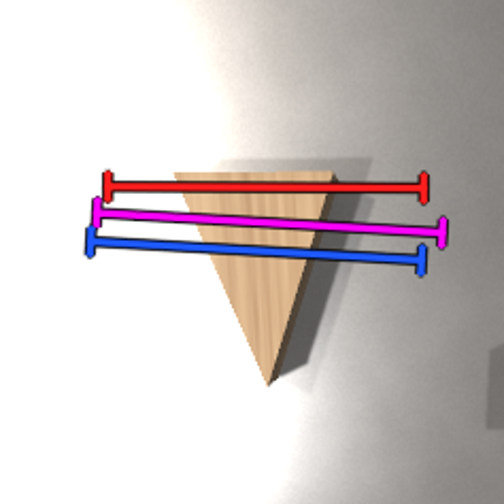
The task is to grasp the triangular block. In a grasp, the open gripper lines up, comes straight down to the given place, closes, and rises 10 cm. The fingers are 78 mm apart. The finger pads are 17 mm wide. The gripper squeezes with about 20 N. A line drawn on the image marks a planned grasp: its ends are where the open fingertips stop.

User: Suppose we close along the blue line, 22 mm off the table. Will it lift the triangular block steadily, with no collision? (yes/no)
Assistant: no
